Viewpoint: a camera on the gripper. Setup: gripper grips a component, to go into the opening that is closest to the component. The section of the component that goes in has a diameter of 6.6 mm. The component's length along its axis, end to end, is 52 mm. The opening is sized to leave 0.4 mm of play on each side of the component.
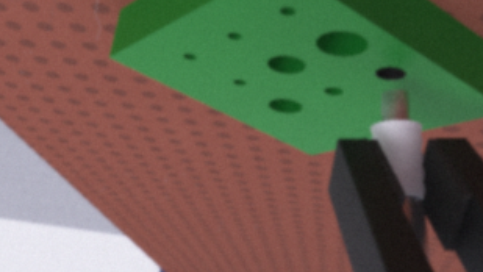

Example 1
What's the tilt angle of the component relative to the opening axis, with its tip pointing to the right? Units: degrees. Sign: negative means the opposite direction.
-6

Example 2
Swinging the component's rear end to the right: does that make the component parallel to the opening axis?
No

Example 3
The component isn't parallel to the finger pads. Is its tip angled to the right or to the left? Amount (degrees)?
Right, 4°

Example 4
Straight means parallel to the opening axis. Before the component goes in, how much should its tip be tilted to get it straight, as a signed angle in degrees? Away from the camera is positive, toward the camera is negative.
+7°

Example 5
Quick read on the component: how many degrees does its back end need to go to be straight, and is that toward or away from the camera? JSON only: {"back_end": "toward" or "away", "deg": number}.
{"back_end": "toward", "deg": 7}
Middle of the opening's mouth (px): (390, 73)
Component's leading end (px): (394, 93)
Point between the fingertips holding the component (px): (395, 165)
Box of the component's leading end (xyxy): [381, 88, 408, 97]
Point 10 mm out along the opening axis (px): (387, 108)
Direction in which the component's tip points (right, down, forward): [0.07, -0.96, 0.25]
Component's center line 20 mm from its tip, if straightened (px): (389, 165)
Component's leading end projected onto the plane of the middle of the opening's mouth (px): (396, 74)
